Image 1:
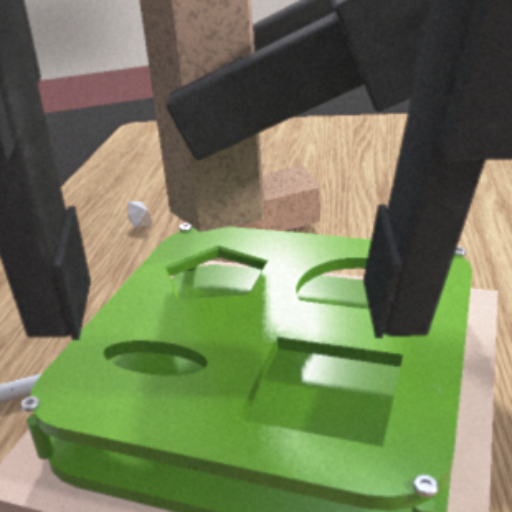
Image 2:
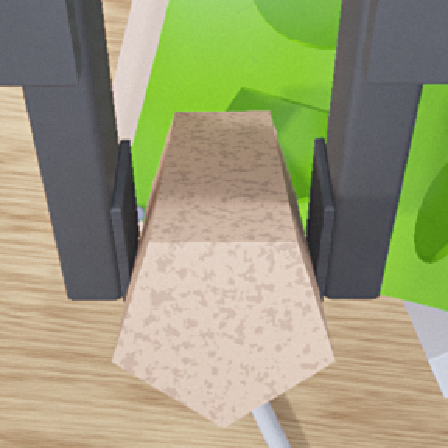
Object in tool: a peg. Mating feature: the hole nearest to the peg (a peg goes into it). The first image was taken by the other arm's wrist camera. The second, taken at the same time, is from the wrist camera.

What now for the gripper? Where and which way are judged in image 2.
Turn the peg 16.3° clockwise, as seen from its back end. Shift the peg 12.1 mm right and 4.1 mm away from the camera. Then push it straight in.
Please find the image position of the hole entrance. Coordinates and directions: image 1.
(215, 272)
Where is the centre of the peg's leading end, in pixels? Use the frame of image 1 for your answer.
(220, 209)
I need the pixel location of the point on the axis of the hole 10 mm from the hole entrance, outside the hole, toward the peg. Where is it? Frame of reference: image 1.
(212, 248)
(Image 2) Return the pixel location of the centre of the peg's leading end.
(222, 172)
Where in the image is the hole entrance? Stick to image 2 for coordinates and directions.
(268, 158)
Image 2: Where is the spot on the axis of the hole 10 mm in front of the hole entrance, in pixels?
(270, 170)
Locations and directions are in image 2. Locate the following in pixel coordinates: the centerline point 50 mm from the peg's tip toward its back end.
(223, 259)
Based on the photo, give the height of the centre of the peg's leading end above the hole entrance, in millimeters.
19.9 mm
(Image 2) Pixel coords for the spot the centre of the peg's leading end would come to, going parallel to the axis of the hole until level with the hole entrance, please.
(222, 148)
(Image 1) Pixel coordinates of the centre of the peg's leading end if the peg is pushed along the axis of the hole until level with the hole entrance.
(225, 255)
